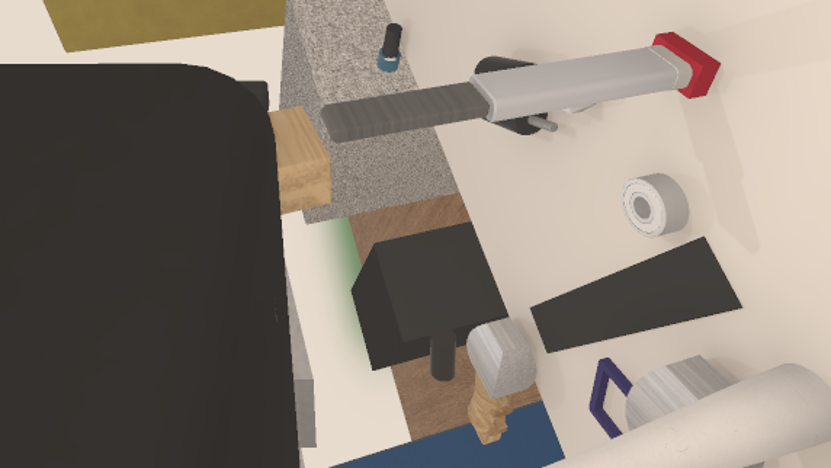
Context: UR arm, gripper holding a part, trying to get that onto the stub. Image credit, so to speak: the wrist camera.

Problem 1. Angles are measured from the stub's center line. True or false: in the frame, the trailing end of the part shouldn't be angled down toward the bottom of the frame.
True

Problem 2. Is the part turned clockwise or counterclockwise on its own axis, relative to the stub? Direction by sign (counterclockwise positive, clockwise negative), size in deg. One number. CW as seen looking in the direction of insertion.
4

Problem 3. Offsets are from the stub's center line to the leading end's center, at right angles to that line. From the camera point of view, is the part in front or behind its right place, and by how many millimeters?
In front, 36.4 mm

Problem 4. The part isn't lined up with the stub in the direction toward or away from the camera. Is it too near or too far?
Too near

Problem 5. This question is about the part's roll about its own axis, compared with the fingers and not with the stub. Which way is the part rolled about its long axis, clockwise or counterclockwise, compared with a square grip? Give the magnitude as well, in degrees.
0°

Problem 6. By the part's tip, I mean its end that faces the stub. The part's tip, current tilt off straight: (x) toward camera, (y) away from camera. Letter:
y
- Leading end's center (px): [316, 152]
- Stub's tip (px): [326, 124]
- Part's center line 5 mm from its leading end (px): [294, 157]
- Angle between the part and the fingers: 71°
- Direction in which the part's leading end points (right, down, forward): [0.94, -0.18, 0.27]
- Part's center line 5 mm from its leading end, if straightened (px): [293, 156]
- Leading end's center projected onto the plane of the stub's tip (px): [364, 143]
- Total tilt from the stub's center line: 3°
